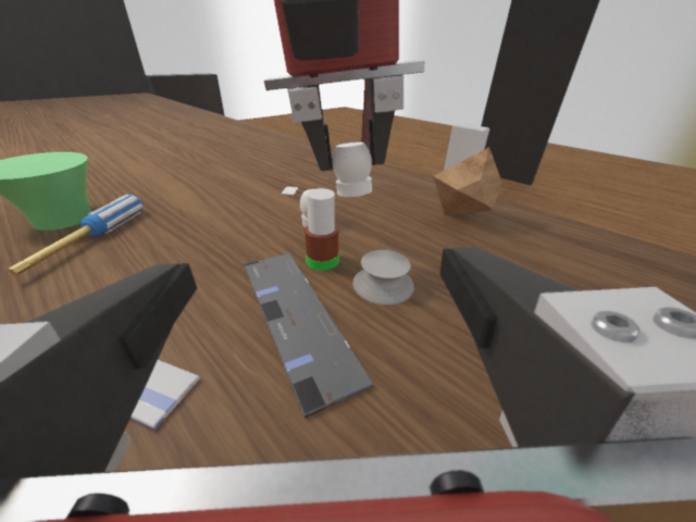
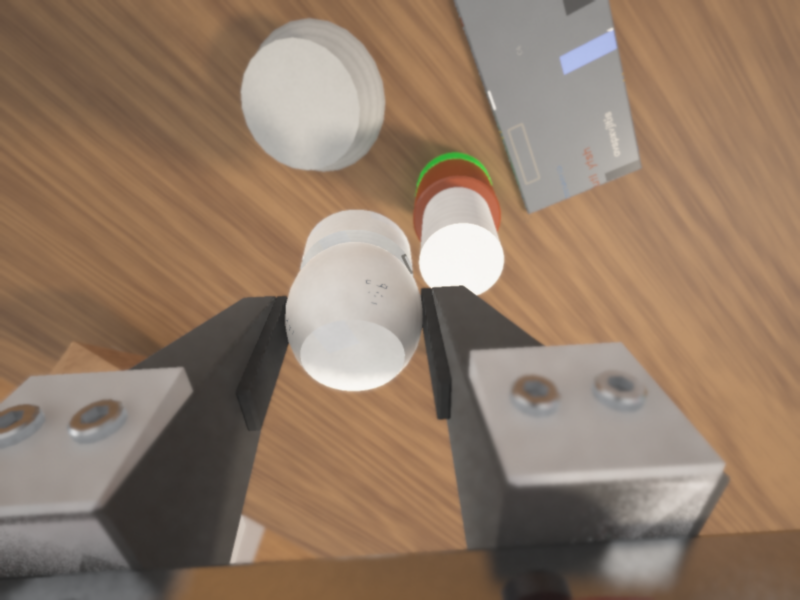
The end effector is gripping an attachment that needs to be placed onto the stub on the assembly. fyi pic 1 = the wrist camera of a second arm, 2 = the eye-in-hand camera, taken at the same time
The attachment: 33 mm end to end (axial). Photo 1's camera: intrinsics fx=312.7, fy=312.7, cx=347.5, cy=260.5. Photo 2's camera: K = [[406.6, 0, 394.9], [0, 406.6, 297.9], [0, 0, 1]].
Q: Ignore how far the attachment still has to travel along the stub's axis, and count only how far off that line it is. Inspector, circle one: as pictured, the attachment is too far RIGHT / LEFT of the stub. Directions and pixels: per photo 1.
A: Right

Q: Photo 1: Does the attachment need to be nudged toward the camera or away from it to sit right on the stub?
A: Away from it

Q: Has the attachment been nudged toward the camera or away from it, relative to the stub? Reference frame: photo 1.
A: Toward it

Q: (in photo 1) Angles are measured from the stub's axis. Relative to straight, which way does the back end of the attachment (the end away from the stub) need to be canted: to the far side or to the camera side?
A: Camera side

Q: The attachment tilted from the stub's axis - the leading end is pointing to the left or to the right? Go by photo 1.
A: right

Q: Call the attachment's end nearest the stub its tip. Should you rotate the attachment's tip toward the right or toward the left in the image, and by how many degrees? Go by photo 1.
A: Toward the left, 7°
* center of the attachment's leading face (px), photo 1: (354,192)
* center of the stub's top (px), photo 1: (320,193)
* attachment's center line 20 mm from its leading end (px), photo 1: (351,163)
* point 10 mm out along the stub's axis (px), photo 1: (320,180)
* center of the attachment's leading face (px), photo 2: (358,256)
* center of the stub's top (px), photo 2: (461,262)
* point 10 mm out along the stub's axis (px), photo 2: (463,282)
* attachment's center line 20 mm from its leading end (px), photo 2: (355,311)
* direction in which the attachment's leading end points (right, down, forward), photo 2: [-0.04, -0.64, 0.77]
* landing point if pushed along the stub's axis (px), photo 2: (360,252)
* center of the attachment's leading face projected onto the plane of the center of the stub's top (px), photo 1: (354,195)

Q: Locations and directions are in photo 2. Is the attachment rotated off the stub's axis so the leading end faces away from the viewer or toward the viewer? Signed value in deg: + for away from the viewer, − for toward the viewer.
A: -7

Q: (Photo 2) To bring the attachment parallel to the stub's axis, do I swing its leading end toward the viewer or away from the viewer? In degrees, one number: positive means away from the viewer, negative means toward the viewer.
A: 7
